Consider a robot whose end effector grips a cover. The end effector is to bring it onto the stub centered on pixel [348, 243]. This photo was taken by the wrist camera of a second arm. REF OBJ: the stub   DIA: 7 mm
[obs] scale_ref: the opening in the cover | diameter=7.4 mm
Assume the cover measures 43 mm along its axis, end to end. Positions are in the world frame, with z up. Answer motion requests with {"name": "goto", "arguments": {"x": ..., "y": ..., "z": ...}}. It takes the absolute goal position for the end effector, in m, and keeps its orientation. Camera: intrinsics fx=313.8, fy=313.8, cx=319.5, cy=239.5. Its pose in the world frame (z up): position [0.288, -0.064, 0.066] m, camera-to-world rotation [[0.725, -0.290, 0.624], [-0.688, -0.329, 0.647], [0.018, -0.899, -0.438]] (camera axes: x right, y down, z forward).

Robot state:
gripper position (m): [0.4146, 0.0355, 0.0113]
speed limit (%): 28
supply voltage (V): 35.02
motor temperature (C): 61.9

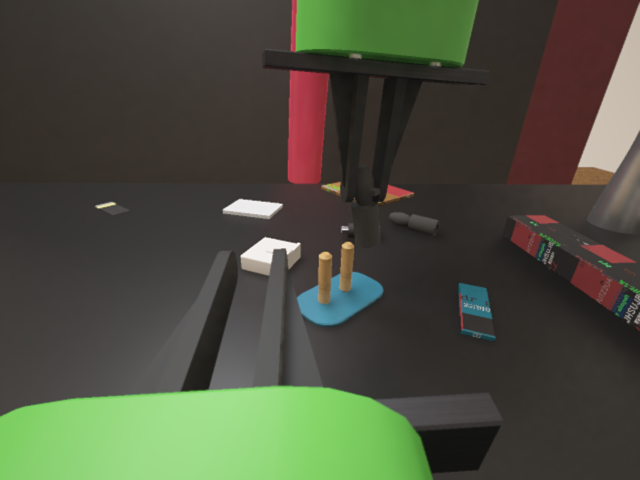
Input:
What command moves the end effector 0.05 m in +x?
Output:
{"name": "goto", "arguments": {"x": 0.4646, "y": 0.0355, "z": 0.0113}}
